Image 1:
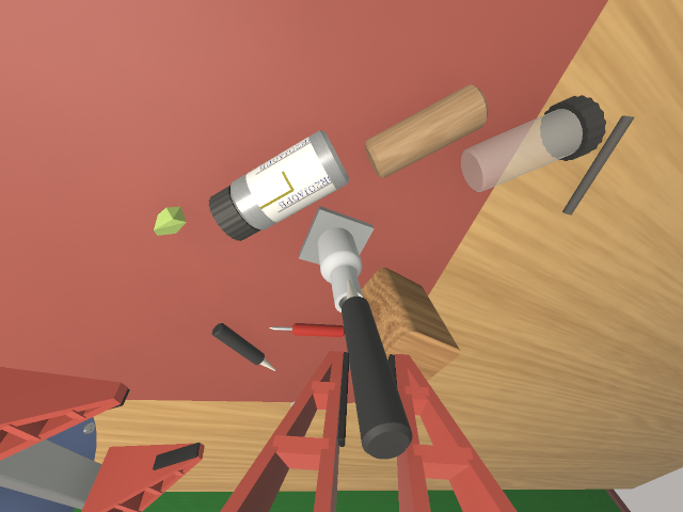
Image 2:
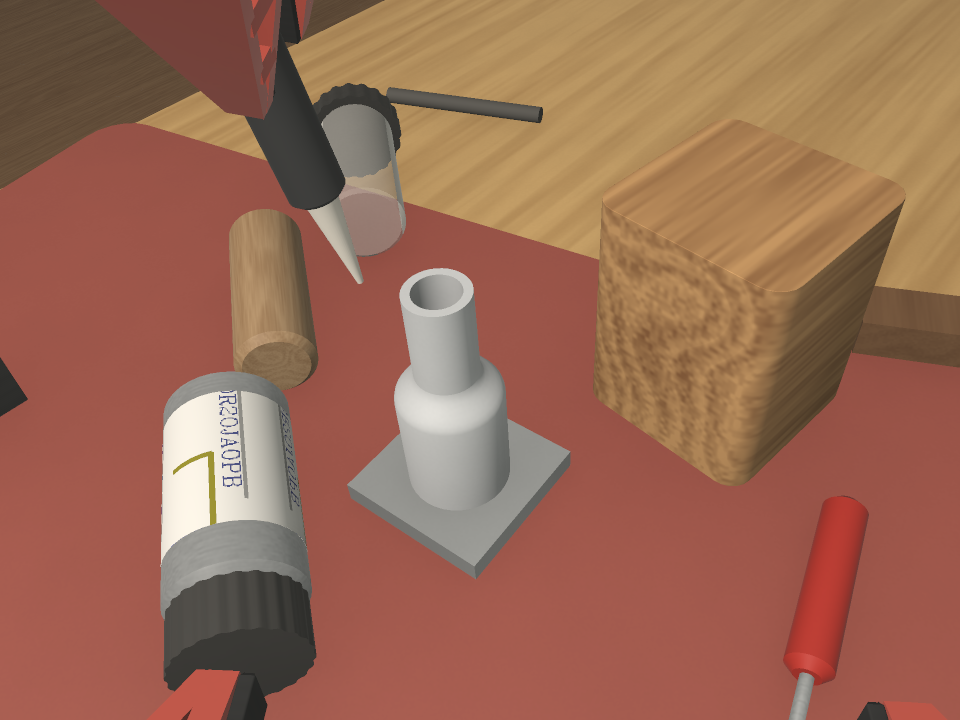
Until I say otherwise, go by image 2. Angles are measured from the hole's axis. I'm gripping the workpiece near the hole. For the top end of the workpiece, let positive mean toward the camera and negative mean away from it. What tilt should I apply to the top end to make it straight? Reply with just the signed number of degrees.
2
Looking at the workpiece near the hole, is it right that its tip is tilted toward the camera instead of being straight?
Yes
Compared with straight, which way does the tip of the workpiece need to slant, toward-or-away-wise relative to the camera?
Away from the camera
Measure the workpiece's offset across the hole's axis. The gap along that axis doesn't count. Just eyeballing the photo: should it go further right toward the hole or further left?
It should go further right.
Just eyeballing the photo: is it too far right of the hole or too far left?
It's too far left.
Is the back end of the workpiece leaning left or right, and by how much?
Left, 11°
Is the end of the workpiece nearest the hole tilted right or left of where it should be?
right
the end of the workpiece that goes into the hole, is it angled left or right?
right
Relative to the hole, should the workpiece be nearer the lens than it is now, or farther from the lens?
Nearer
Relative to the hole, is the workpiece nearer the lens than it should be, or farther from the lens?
Farther
